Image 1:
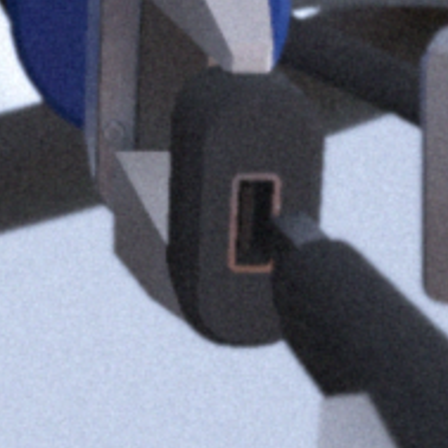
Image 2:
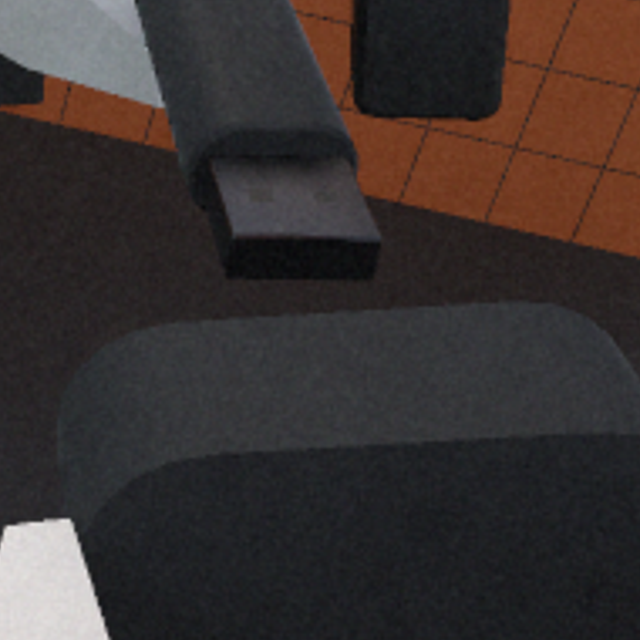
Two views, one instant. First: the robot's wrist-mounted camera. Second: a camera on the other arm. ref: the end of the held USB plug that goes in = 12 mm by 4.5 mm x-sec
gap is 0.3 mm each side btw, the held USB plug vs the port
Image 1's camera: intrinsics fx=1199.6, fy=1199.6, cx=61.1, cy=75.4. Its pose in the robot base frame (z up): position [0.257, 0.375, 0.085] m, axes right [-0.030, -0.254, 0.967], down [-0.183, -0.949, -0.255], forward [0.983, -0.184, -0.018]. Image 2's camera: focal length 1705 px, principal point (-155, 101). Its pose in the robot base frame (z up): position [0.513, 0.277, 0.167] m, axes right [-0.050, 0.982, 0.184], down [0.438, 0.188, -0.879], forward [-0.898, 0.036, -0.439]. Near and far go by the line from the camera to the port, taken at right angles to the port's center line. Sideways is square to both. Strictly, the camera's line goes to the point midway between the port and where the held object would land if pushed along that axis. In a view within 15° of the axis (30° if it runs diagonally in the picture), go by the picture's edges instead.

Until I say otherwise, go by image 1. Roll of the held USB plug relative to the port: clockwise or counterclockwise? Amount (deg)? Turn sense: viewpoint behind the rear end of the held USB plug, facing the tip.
counterclockwise, 5.5°
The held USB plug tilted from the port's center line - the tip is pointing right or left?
left
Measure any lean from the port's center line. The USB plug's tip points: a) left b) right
a
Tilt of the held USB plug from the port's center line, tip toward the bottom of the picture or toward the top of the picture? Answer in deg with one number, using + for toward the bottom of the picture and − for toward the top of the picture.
+0.2
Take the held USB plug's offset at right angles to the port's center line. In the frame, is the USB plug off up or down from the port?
up
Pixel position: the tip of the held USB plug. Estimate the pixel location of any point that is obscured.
(288, 259)
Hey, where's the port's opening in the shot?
(254, 223)
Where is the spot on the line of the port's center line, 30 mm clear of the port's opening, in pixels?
(309, 313)
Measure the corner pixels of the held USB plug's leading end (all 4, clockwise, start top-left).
(268, 214), (304, 210), (308, 303), (272, 308)
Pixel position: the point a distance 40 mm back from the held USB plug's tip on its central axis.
(429, 422)
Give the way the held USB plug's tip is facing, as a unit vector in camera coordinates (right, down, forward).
[-0.13, -0.21, 0.97]
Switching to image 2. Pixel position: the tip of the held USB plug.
(303, 259)
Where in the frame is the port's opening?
(333, 410)
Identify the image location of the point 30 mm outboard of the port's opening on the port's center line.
(249, 195)
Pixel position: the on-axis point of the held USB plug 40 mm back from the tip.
(217, 19)
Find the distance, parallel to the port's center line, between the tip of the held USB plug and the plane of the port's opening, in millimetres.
19.4 mm
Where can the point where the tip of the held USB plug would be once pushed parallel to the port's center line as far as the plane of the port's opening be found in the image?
(366, 408)
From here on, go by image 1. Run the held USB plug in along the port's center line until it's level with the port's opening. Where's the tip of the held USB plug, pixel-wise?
(255, 207)
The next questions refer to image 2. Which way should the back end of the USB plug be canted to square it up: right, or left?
It should be canted left.
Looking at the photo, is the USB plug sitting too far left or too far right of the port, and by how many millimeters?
Too far right, 2.1 mm
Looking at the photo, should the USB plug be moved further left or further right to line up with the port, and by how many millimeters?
Further left, 2.1 mm
